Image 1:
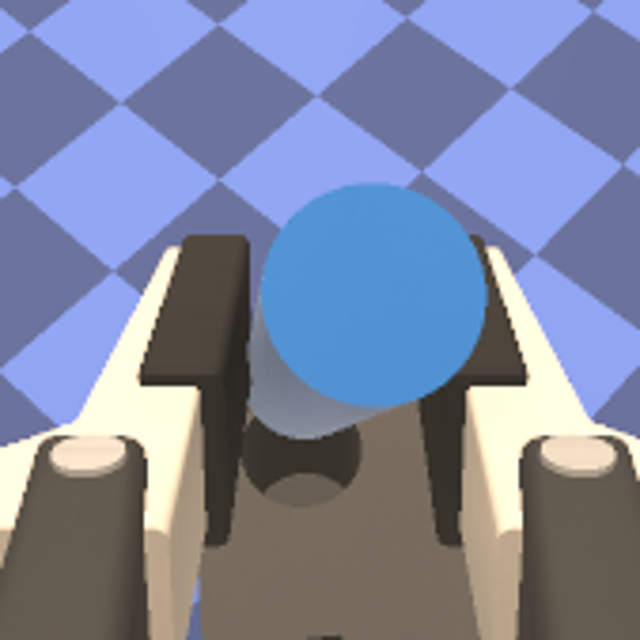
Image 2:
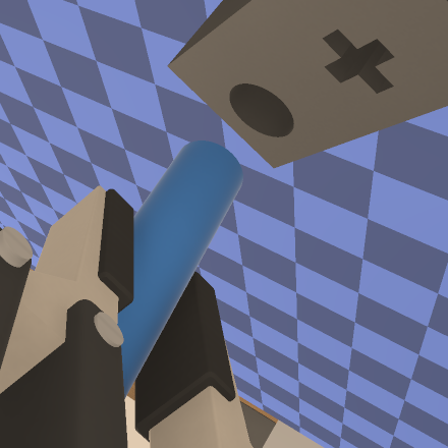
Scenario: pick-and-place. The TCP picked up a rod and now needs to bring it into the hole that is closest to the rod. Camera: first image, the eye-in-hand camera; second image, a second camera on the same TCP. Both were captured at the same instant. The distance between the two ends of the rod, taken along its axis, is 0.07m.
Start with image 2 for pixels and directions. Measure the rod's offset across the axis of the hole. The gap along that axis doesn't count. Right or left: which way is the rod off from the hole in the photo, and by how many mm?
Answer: Left, 1 mm
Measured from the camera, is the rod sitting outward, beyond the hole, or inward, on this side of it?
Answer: Outward
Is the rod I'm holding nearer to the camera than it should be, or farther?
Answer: It's farther than it should be.
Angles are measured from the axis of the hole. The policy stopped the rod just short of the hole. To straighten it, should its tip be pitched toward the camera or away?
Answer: Its tip should be pitched toward the camera.
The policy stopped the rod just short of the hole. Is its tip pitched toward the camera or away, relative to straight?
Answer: Its tip is pitched away from the camera.
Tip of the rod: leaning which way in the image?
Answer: Left
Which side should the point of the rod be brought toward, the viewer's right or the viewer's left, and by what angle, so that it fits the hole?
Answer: The viewer's right, 3°
